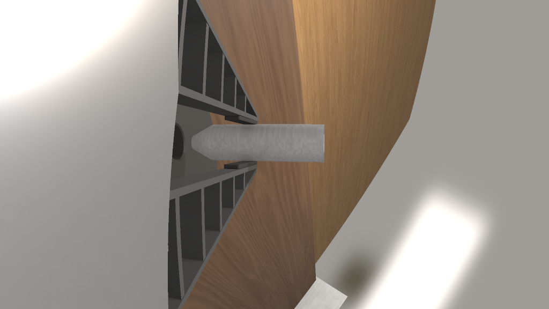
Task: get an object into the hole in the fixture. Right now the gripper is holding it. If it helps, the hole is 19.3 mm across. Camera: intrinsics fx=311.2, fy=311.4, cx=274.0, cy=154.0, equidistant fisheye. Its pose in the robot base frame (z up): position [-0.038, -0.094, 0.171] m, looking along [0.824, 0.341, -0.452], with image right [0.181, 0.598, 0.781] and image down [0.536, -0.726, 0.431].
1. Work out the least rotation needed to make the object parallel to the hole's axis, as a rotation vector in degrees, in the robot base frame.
[-5, -2, 2]
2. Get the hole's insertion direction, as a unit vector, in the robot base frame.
[0.00, -0.60, -0.80]
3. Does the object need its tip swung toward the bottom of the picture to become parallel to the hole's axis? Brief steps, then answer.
Tip at (194, 142)
50 mm back along its center line: (289, 142)
If it were straight, that would be at (288, 132)
The difference has a component of 10.5 px toward the bottom of the picture
At about 2.05 px/mm, that's 10.5 / 2.05 = 5.1 mm
Its rear end leans asin(5.1 / 50) = 6° that way, so its tip points toward the top of the picture
=> yes
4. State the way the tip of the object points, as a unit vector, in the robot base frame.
[-0.05, -0.52, -0.85]
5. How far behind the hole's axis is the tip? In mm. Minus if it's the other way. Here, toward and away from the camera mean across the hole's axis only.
2.6
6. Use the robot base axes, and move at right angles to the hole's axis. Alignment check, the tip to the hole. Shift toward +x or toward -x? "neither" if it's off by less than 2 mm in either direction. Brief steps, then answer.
Move toward the bottom of the picture ≈ -1.3 mm, along [0.61, -0.64, 0.48]
Move away from the viewer ≈ -2.6 mm, along [0.79, 0.49, -0.36]
x: -1.3 × 0.61 + -2.6 × 0.79 = -2.8 mm
=> -x
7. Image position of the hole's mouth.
(176, 141)
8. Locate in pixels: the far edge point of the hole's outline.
(184, 141)
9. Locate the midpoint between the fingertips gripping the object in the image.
(251, 142)
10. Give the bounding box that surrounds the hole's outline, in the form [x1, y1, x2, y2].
[168, 123, 184, 160]
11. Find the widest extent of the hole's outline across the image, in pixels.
37 px
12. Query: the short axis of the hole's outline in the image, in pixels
16 px
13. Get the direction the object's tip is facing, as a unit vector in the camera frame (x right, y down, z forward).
[-0.99, -0.01, 0.16]
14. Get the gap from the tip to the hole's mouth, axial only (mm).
8.8 mm
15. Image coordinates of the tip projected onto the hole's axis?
(191, 140)
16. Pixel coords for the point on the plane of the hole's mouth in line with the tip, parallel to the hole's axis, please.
(179, 144)
